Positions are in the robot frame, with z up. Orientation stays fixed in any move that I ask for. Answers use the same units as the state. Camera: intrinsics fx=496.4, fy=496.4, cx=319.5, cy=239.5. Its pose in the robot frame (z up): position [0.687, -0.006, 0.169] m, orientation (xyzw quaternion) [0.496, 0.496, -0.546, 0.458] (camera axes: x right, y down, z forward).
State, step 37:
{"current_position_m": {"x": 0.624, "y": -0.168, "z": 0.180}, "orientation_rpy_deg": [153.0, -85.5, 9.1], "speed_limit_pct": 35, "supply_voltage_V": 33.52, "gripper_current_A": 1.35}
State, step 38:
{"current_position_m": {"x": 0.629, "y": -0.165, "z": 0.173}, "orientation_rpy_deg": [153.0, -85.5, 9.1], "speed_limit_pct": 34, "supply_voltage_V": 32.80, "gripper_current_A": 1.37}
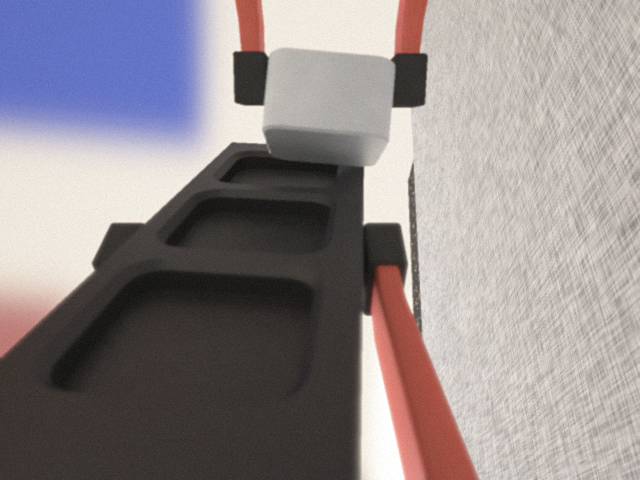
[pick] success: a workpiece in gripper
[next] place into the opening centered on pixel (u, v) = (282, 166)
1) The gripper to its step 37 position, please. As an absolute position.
{"x": 0.624, "y": -0.168, "z": 0.180}

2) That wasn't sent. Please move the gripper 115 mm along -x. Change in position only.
{"x": -0.115, "y": 0.000, "z": 0.000}
